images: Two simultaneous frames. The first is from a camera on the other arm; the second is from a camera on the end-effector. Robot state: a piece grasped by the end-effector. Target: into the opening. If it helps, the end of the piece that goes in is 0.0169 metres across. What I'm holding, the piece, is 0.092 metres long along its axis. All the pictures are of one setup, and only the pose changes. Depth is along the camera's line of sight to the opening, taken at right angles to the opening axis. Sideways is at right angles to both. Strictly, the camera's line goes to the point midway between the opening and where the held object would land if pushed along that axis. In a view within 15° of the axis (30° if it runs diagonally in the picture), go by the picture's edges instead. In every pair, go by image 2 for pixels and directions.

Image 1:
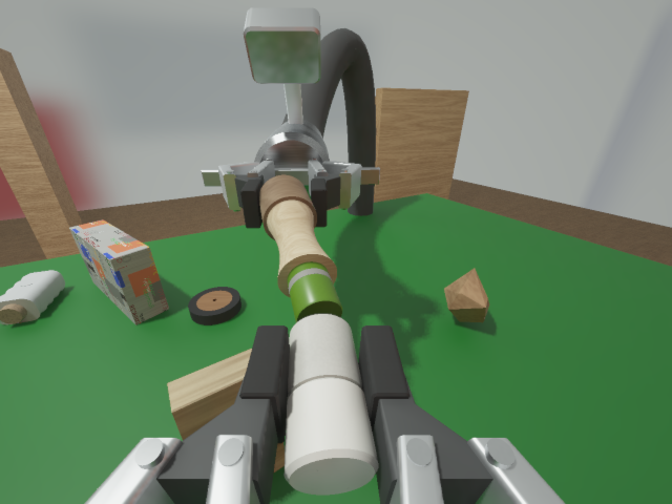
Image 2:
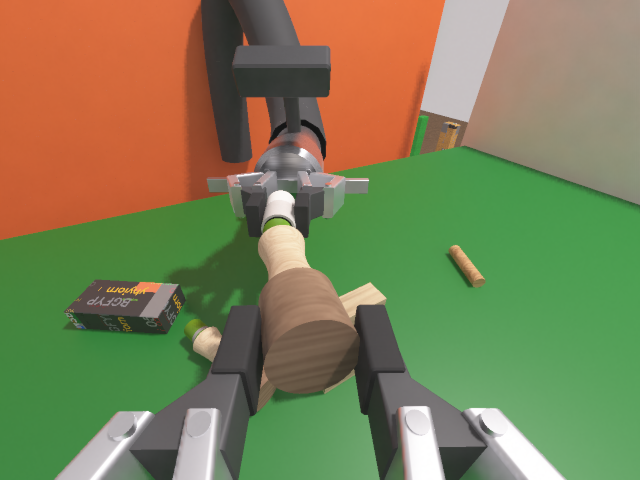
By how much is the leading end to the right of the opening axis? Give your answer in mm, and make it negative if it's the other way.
-0.5
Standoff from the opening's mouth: 6.5 mm

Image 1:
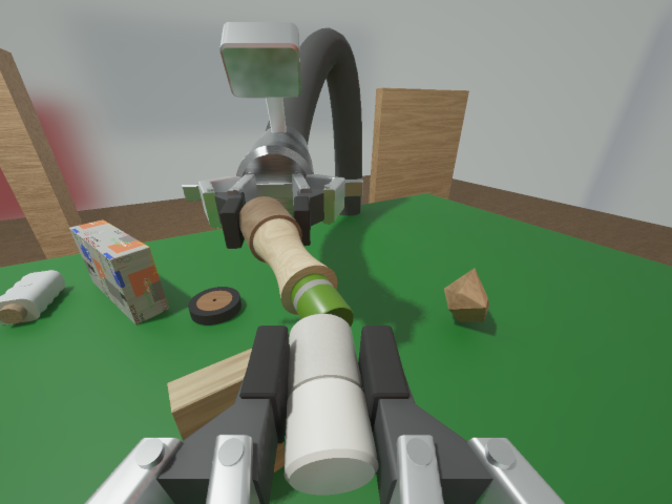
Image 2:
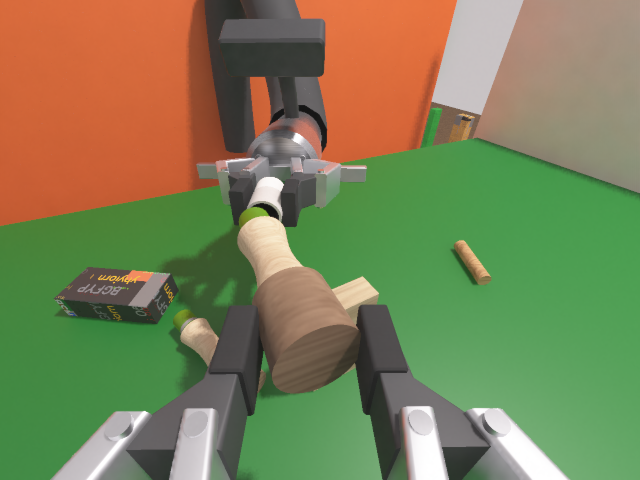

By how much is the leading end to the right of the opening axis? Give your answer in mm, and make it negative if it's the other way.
-4.3
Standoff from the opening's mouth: 4.1 mm

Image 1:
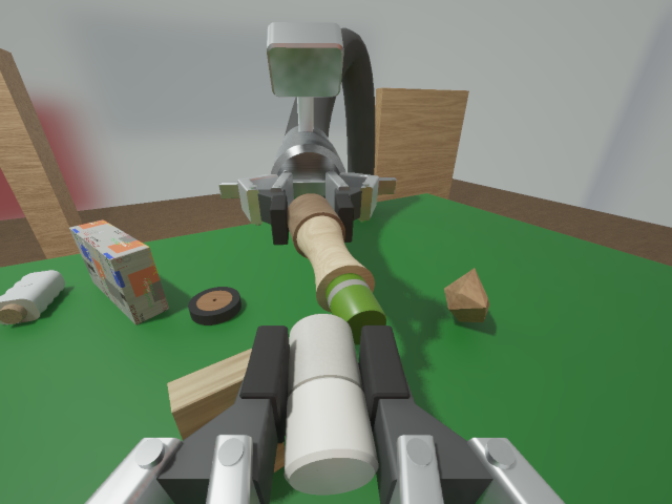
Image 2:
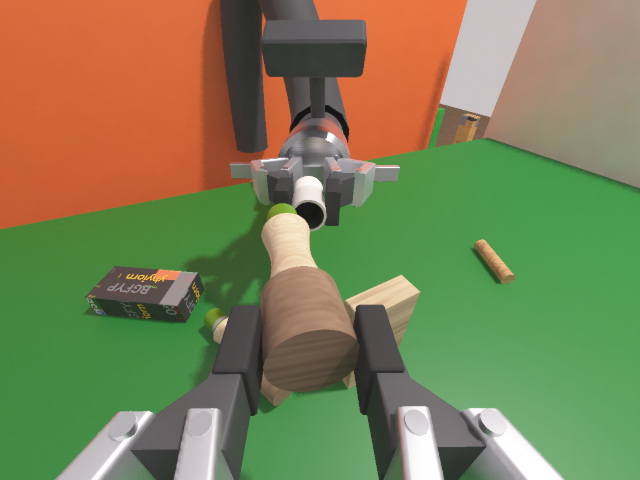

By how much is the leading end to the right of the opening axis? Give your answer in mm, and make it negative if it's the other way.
-14.9
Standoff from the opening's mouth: 1.8 mm

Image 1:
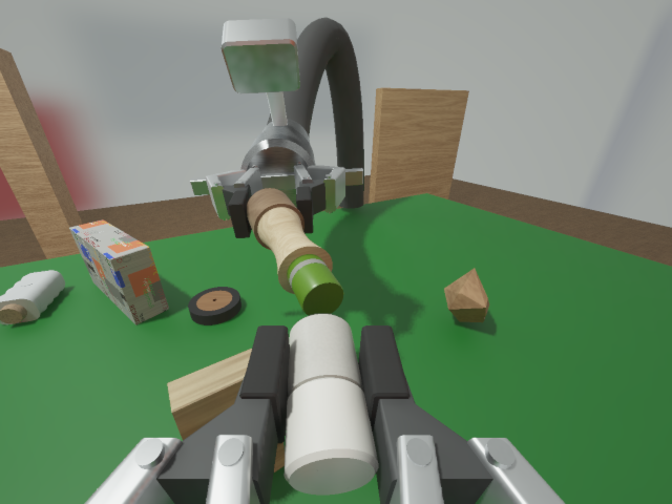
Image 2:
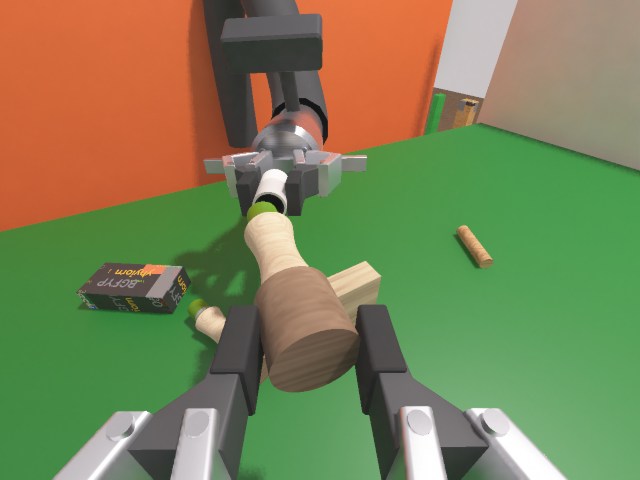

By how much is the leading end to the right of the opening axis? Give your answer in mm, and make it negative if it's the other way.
-2.9
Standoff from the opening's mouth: 14.3 mm
